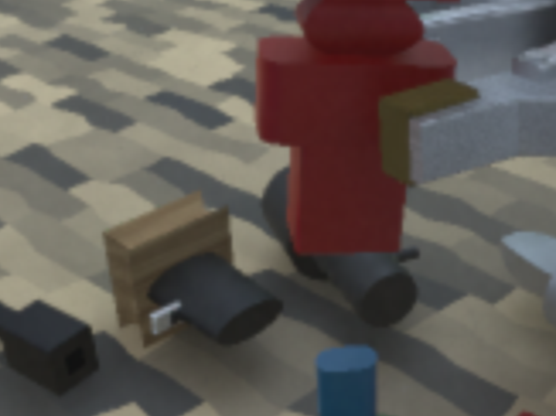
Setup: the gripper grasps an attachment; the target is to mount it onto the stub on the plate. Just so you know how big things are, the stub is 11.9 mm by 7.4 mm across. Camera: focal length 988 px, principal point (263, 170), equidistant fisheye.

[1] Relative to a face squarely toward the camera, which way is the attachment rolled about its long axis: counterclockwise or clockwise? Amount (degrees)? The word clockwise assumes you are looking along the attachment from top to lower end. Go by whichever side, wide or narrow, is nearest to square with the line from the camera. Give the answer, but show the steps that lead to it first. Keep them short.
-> Across its lower end, its midline runs from (290, 235) to (392, 234)
Square to the camera, that would run from (290, 231) to (393, 239)
So it's rolled about 11° counterclockwise
Final answer: counterclockwise, 11°
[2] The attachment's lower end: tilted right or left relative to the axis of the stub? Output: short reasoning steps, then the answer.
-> Lower end at (342, 235)
30 mm back along its center line: (354, 73)
If it were straight, that would be at (335, 77)
The difference has a component of 19.2 px right
At about 6.11 px/mm, that's 19.2 / 6.11 = 3.1 mm
Its top leans asin(3.1 / 30) = 6° that way, so its lower end points left
Final answer: left
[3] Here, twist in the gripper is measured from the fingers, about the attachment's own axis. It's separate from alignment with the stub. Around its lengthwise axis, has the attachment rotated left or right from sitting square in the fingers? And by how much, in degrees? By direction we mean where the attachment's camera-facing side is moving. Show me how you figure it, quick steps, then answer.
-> Across its lower end, its midline runs from (290, 235) to (392, 234)
Square in the fingers, that would run from (297, 246) to (383, 224)
So it's rolled about 25° left
Final answer: left, 25°
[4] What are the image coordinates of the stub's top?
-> (346, 358)
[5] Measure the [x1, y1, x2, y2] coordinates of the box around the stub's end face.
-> [315, 345, 376, 372]
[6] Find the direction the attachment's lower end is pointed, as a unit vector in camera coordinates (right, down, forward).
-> [-0.04, 0.92, 0.40]
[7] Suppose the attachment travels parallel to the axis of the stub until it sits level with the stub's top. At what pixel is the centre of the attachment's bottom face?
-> (346, 358)
